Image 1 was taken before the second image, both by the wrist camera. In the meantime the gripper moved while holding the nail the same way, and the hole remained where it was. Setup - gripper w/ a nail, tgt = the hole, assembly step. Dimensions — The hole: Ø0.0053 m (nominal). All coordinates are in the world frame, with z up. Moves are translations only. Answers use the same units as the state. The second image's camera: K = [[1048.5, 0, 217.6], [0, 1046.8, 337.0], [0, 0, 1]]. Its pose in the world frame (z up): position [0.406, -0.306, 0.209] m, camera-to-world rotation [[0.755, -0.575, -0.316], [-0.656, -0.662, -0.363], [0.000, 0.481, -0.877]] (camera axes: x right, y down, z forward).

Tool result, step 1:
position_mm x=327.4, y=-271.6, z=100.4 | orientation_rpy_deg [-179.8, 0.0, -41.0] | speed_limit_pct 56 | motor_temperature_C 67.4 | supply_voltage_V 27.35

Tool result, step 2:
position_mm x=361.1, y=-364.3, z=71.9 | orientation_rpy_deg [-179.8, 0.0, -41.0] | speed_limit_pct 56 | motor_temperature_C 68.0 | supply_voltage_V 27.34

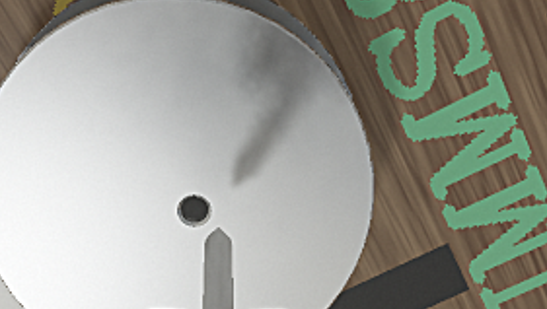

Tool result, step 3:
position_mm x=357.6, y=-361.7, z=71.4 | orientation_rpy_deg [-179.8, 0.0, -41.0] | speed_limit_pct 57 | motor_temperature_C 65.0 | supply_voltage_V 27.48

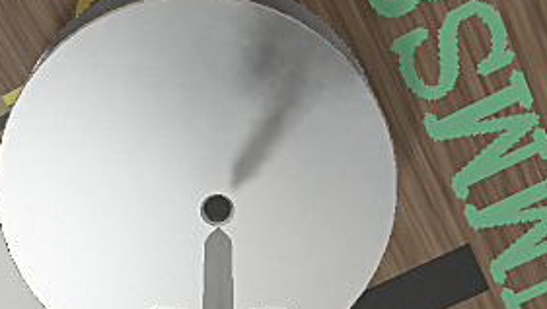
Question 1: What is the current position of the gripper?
x=357.6, y=-361.7, z=71.4
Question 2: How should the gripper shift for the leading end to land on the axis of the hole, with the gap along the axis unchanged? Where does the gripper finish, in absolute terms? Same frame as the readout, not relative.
x=357.6, y=-361.5, z=71.4
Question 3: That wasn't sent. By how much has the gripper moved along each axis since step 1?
x=30.2, y=-90.1, z=-29.0
